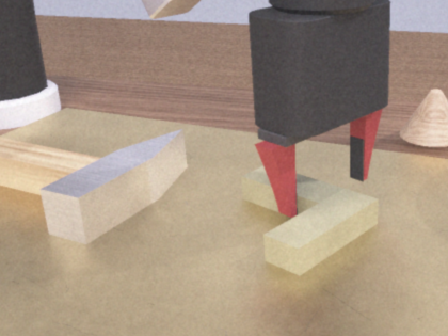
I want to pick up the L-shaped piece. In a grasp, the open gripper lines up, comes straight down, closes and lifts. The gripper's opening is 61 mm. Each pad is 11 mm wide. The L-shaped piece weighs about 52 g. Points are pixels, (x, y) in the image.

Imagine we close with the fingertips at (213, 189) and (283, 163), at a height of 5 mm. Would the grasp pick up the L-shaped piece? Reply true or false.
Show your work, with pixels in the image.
Way in: clear.
Between the pads: nothing. They close 8 mm to the side of it.
Answer: false
